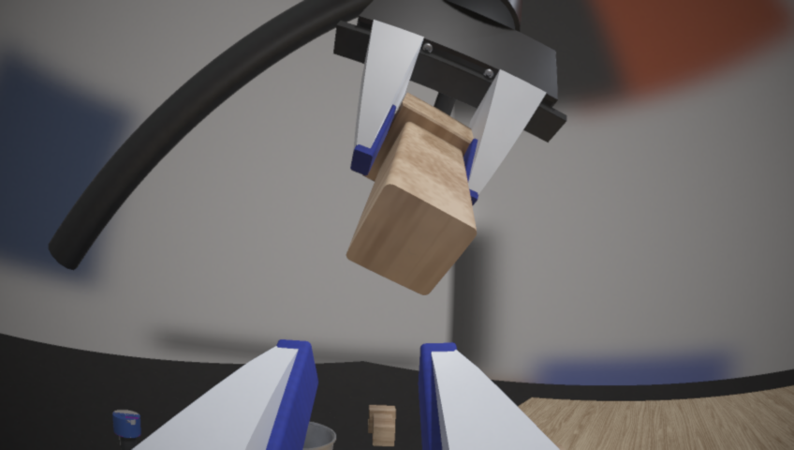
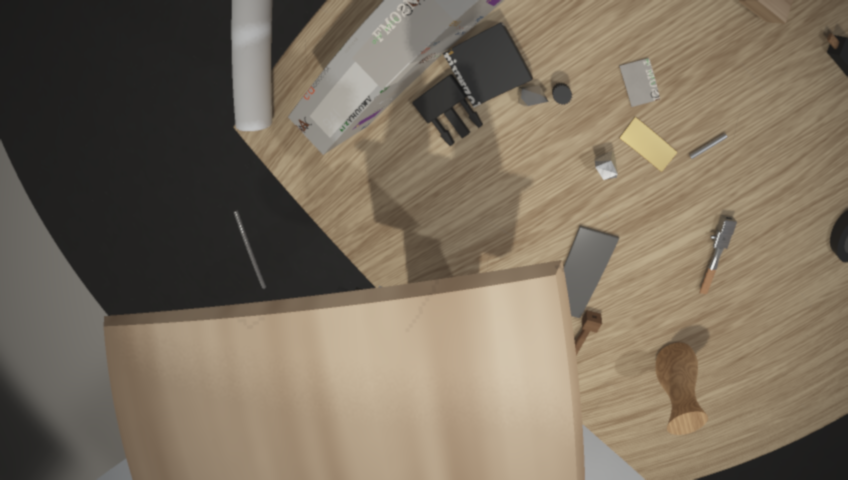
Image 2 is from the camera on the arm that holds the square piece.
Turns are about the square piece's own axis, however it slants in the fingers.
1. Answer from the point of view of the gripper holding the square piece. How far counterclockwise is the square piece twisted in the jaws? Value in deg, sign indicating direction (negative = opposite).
8
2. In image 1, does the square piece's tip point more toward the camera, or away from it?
Toward
